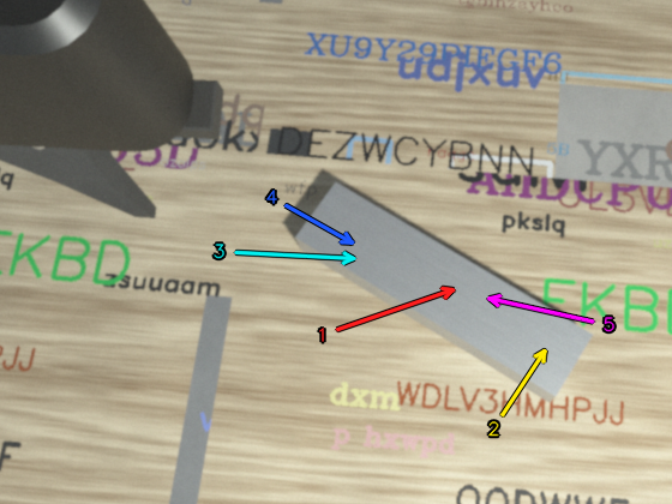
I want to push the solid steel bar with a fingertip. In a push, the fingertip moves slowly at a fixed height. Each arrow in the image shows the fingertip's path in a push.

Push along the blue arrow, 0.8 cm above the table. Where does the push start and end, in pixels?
From (286, 205) to (351, 242)

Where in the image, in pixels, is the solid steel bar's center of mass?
(441, 291)

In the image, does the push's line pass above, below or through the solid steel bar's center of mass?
Through it

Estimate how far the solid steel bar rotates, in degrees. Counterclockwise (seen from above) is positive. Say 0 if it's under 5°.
0
